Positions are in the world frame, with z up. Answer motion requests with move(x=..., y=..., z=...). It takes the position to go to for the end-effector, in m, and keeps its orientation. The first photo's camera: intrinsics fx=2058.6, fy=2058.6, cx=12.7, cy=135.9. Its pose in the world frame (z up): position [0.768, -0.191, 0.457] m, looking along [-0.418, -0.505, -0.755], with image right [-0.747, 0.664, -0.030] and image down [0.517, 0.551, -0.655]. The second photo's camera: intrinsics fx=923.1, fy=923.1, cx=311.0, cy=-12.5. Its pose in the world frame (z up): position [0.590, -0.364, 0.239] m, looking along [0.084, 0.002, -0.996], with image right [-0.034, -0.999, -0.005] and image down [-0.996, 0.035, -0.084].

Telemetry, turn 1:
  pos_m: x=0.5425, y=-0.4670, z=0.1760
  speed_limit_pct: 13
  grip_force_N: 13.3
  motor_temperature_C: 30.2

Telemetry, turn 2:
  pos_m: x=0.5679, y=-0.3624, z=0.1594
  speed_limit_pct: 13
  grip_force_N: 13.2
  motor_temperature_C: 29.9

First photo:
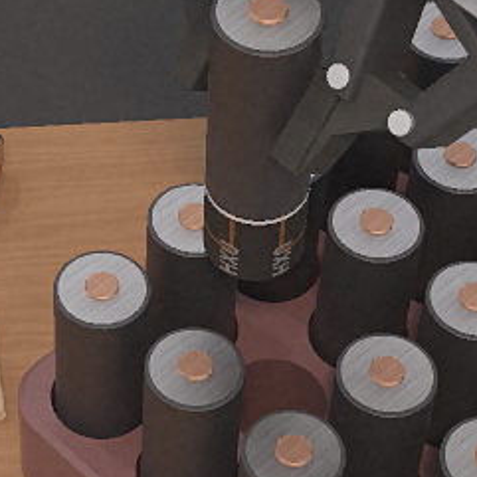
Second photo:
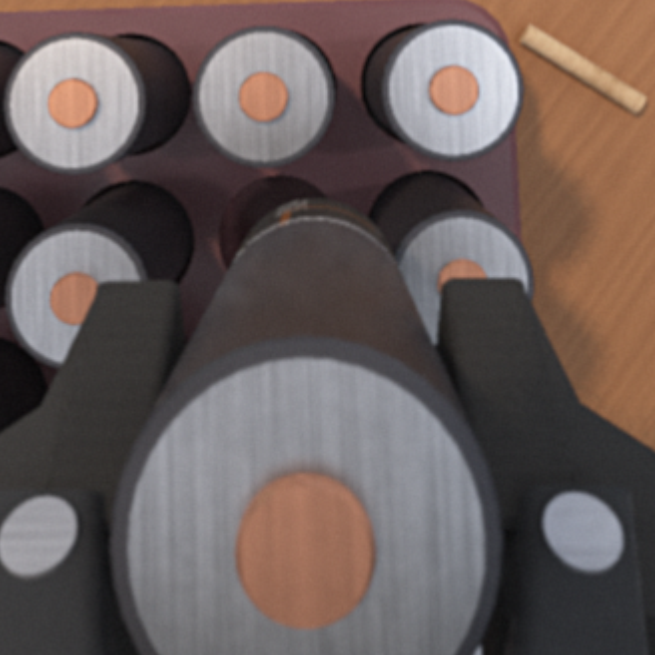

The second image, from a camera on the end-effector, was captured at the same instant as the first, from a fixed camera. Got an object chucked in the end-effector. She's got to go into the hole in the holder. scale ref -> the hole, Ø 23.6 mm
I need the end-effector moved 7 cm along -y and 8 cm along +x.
move(x=0.6479, y=-0.4324, z=0.1594)
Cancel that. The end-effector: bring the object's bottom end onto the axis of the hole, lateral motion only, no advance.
move(x=0.5632, y=-0.3556, z=0.1594)
